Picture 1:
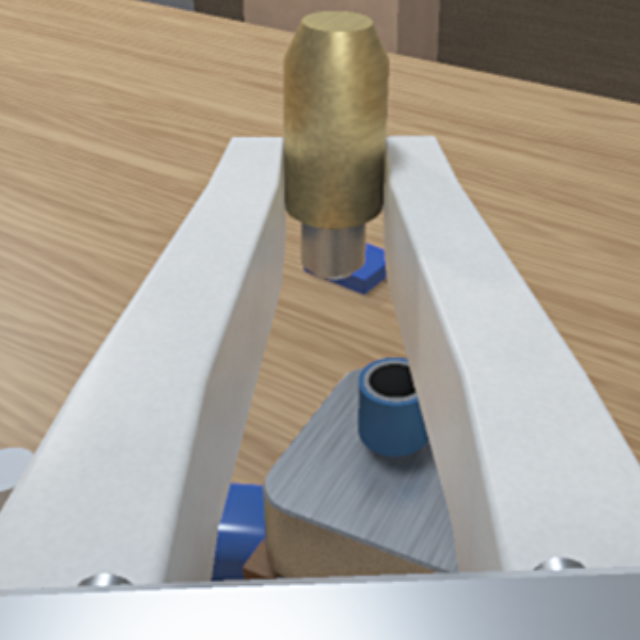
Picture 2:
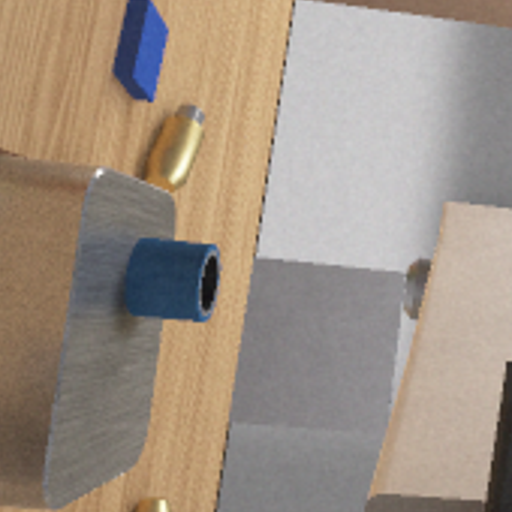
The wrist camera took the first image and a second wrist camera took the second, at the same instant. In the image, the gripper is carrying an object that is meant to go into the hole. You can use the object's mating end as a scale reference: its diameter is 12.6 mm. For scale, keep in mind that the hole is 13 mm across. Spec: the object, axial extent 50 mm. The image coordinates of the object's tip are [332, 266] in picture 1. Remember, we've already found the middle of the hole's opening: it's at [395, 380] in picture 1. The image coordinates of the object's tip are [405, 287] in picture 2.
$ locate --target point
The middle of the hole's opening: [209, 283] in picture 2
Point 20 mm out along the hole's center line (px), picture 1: [397, 309]
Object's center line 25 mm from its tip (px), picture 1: [335, 151]
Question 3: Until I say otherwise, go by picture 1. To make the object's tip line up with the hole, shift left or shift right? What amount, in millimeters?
14 mm right
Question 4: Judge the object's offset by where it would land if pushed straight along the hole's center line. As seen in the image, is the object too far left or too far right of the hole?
Too far left
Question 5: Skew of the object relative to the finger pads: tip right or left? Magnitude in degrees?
1 degree left
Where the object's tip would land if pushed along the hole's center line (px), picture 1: [333, 444]
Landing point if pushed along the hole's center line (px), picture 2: [177, 263]
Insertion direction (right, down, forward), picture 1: [-0.02, 0.92, 0.40]
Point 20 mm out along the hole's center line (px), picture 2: [300, 292]
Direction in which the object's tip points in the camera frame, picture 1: [-0.04, 0.91, 0.41]
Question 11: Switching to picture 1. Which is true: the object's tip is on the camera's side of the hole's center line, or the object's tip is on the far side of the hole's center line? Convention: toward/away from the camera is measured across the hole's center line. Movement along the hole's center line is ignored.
Camera's side
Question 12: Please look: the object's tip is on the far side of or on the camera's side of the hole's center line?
Camera's side
